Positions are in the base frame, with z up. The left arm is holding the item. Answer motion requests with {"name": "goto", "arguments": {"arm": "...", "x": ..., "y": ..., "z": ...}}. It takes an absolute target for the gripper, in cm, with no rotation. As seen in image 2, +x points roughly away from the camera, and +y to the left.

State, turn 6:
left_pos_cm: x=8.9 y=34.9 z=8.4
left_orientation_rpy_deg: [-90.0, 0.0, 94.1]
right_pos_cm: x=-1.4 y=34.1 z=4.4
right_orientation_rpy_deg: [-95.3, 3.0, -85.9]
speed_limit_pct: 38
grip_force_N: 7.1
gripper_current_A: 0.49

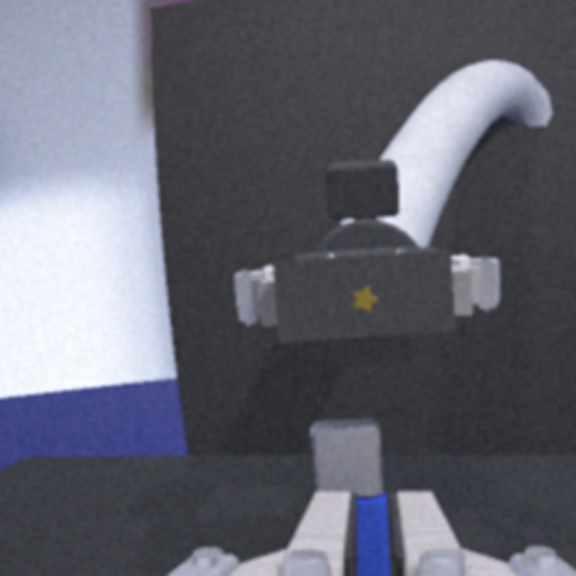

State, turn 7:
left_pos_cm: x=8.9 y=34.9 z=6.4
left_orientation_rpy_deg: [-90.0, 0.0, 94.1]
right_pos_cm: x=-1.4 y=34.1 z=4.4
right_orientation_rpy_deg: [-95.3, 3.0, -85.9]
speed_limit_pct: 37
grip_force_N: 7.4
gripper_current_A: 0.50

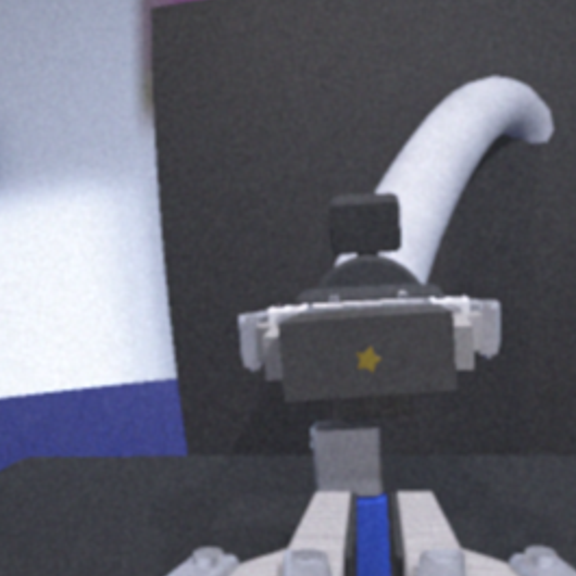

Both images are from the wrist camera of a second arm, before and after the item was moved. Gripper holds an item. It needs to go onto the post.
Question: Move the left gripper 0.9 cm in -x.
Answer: {"name": "goto", "arguments": {"arm": "left", "x": 8.0, "y": 34.9, "z": 6.4}}
